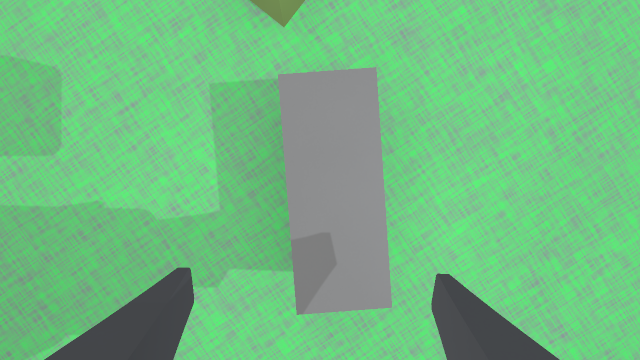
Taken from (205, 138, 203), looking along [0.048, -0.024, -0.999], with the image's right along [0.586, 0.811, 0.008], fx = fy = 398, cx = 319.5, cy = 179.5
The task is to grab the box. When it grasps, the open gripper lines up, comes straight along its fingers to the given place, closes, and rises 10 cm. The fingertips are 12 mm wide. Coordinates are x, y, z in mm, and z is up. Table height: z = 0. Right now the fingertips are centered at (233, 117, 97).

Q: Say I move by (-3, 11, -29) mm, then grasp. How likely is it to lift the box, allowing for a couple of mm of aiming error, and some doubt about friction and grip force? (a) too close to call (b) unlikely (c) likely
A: b

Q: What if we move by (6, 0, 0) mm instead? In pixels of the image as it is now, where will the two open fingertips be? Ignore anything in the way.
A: (205, 300) and (445, 306)

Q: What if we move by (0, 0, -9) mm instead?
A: (202, 274) and (424, 279)

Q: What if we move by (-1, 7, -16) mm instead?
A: (224, 253) and (434, 258)
